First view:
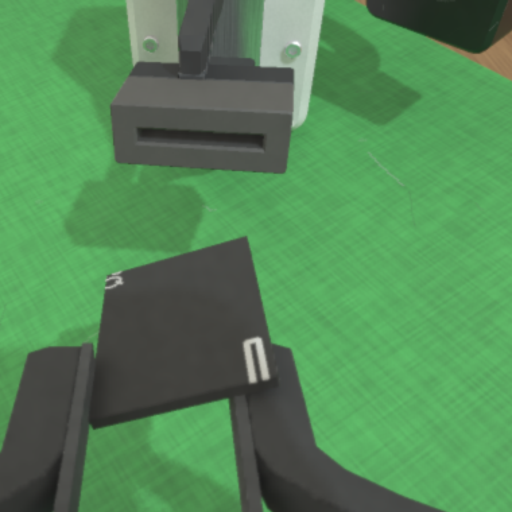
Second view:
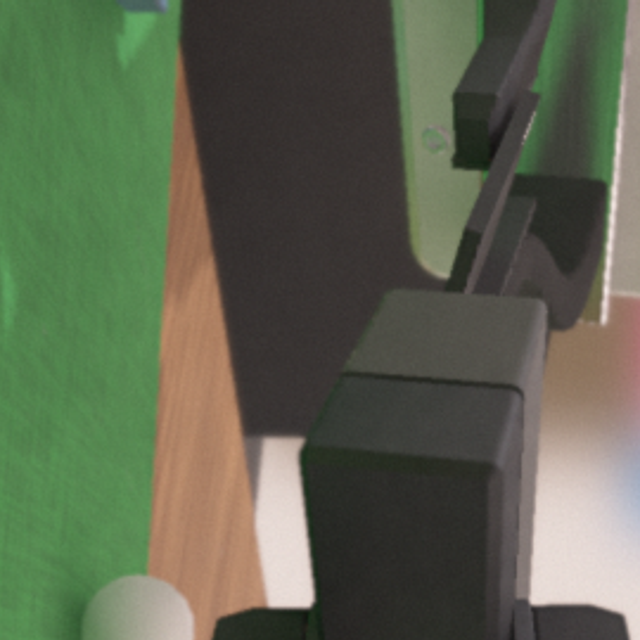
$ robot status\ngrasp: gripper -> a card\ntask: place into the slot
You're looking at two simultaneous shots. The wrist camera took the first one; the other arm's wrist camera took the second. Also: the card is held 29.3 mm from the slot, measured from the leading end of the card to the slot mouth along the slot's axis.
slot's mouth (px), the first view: [199, 139]
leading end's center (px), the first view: [177, 260]
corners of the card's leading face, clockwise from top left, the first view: [106, 274], [246, 234], [249, 245], [111, 284]
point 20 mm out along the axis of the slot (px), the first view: [183, 191]
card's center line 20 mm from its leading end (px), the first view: [179, 339]
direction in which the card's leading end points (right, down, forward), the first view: [-0.01, -0.62, 0.78]
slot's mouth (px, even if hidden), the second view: [464, 479]
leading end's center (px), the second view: [444, 322]
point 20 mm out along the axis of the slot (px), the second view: [498, 371]
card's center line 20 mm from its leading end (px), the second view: [484, 226]
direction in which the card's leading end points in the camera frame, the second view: [-0.26, 0.73, -0.63]
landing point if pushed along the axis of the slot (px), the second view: [382, 467]
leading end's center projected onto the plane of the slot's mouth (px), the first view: [200, 174]
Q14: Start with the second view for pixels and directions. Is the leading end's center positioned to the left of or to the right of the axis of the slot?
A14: left
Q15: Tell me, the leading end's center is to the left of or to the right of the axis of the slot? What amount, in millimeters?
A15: 7 mm left
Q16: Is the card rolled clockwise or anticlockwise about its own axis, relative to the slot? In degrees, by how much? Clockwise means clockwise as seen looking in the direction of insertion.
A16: 17° anticlockwise
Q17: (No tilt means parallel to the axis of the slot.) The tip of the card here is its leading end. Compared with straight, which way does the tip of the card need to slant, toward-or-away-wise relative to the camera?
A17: Toward the camera
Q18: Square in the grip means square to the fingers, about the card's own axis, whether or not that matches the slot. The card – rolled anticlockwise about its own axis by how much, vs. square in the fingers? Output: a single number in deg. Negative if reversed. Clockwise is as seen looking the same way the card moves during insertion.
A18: 17
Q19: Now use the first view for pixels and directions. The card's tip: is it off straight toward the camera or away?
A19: Away, by 6°.
